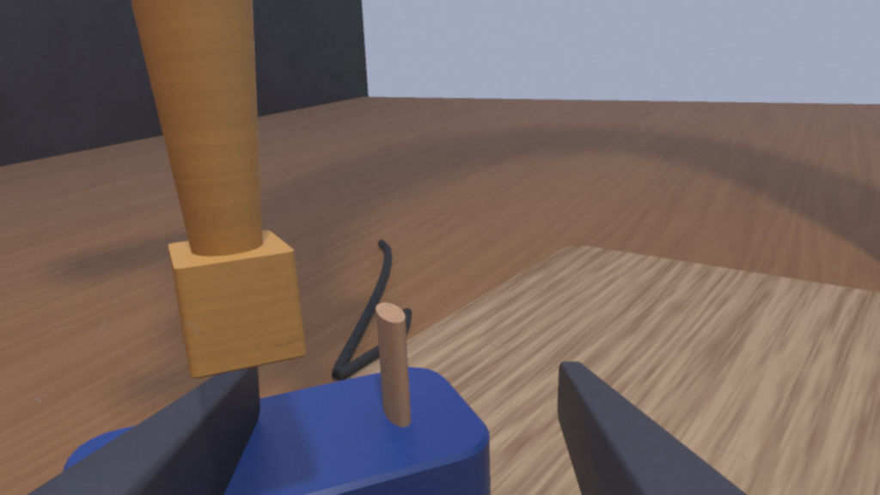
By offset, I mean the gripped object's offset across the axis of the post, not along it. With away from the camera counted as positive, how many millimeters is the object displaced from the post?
-24.9 mm

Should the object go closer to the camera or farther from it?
Farther

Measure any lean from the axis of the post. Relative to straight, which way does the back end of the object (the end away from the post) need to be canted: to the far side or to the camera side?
Camera side

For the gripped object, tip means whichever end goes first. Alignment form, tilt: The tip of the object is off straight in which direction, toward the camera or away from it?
The tip is off straight by 6° toward the camera.

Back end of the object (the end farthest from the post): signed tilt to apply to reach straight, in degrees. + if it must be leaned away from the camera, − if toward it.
-6°

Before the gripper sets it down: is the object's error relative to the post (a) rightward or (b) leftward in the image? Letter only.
b
